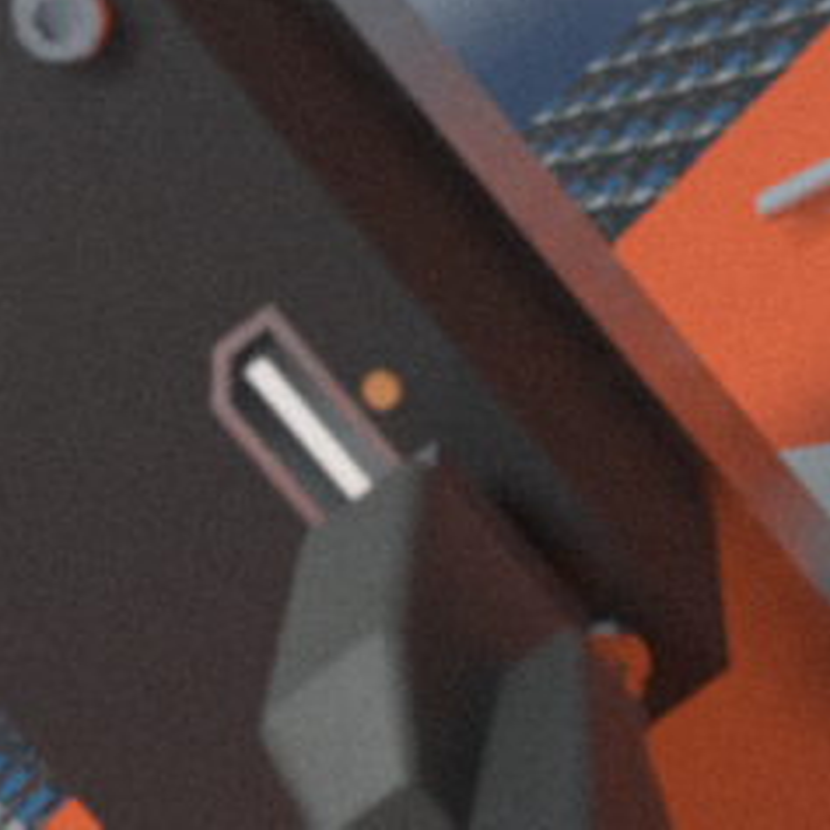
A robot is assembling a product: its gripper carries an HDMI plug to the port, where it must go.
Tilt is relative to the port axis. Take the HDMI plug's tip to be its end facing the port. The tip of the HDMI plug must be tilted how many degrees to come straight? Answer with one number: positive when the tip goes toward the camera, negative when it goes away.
-3°

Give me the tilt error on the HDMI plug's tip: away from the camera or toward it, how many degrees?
Toward the camera, 3°

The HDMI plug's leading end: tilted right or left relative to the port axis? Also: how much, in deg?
left, 1°

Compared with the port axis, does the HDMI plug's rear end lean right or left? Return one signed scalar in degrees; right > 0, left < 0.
1

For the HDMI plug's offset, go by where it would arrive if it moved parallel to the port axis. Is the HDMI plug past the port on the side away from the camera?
Yes
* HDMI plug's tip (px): (483, 547)
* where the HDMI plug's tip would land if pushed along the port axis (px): (485, 527)
